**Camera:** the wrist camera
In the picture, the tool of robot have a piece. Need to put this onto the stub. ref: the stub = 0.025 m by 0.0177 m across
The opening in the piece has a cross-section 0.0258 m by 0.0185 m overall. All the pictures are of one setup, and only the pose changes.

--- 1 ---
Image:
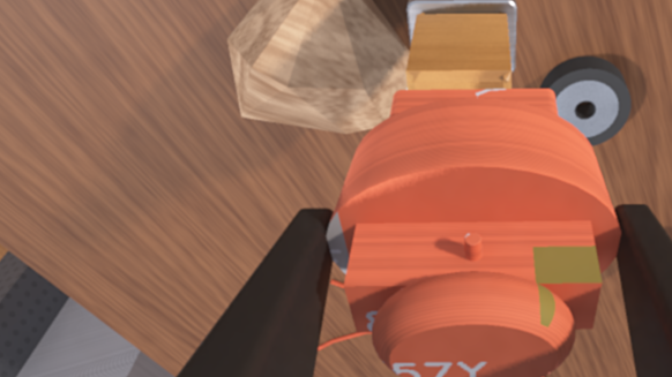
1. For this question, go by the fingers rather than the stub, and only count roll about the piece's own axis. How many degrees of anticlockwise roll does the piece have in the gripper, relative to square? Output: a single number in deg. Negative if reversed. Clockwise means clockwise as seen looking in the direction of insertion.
0
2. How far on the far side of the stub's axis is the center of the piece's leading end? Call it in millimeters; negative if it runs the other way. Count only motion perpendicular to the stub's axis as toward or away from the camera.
-4.8
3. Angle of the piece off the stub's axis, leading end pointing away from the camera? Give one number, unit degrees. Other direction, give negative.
-3
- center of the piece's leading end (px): (475, 139)

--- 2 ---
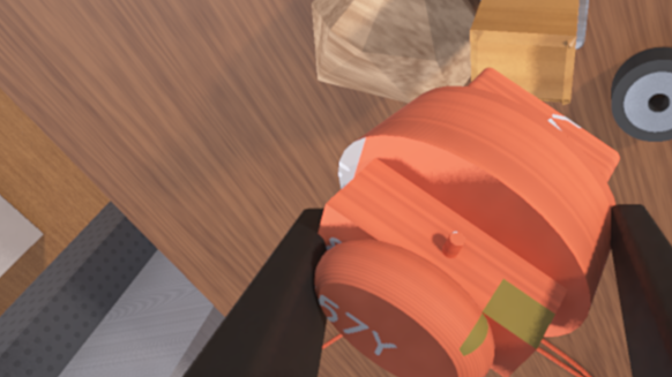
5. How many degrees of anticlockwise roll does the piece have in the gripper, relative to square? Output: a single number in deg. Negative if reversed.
-24
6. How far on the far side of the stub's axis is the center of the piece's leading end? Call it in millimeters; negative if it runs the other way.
3.5
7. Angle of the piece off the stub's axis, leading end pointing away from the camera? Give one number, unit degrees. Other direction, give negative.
-2
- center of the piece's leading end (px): (529, 150)

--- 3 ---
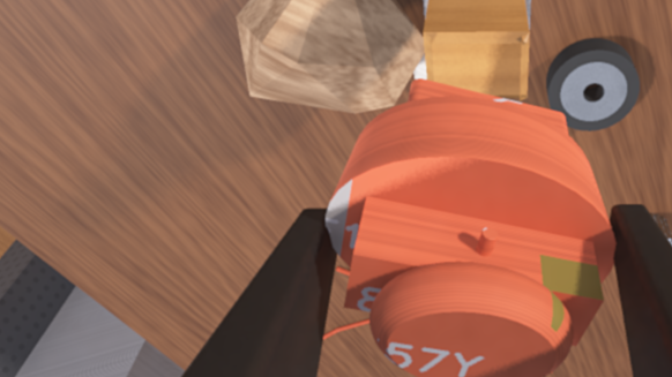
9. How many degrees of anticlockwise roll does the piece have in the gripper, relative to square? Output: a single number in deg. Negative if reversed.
-16
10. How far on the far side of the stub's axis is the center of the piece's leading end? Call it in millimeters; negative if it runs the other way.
4.2
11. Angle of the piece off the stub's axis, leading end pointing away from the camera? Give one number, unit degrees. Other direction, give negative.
0
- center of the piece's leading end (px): (476, 144)

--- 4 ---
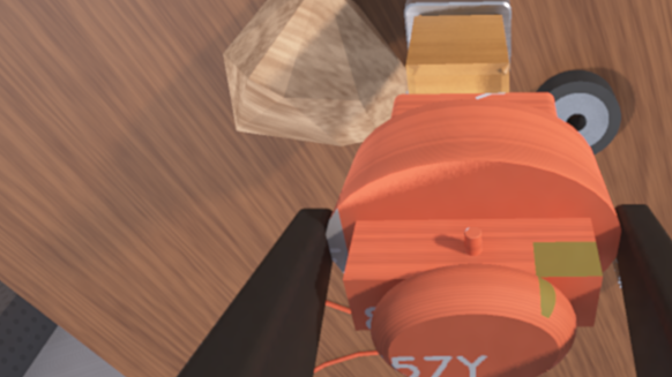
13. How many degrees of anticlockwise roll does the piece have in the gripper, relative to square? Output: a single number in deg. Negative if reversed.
0
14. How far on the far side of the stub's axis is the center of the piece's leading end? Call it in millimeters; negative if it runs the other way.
-2.3
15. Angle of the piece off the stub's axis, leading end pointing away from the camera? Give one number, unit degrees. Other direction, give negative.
-3
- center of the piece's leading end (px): (475, 144)

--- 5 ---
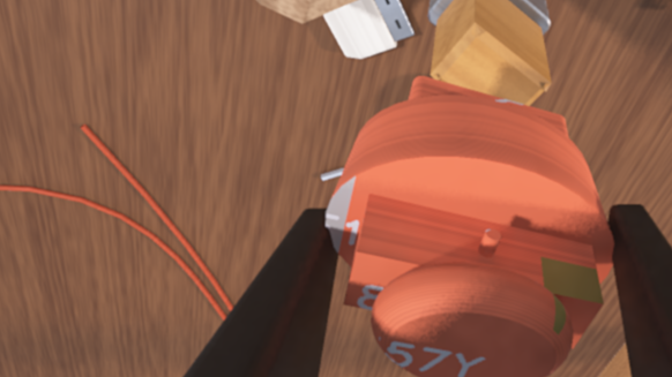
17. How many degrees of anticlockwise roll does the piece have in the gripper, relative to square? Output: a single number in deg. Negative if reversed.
-18
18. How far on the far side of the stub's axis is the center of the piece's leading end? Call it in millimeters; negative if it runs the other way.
-0.3
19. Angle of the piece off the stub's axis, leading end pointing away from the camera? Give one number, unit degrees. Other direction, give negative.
0
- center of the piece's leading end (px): (475, 144)
